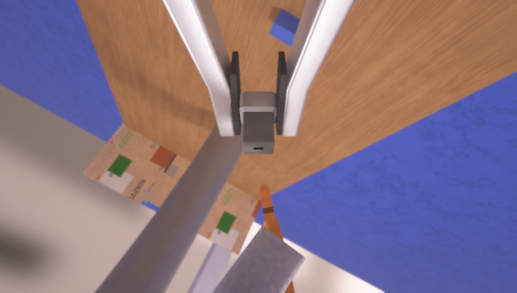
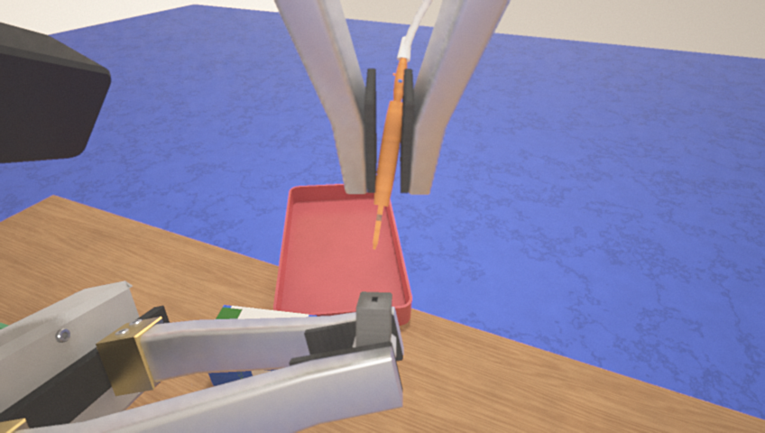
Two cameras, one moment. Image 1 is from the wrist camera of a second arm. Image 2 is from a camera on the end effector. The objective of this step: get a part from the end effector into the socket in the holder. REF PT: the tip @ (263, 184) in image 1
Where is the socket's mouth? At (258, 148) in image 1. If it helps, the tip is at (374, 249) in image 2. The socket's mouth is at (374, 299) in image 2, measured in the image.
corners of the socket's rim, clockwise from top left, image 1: (253, 147), (263, 147), (263, 149), (253, 149)
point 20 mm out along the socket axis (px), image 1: (258, 199)
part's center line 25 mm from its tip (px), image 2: (387, 163)
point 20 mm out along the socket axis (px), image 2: (375, 233)
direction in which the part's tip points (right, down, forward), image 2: [-0.15, 0.99, 0.02]
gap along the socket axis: 15 mm
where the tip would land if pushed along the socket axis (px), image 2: (373, 296)
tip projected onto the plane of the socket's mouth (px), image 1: (262, 148)
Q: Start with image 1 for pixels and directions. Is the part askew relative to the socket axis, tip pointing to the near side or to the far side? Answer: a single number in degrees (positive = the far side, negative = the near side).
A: -8
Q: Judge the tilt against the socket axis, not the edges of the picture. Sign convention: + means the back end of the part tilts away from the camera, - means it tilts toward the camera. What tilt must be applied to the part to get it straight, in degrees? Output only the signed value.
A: -8
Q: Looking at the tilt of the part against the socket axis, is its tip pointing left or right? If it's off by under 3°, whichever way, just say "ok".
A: left
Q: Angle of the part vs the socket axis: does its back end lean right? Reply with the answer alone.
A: yes
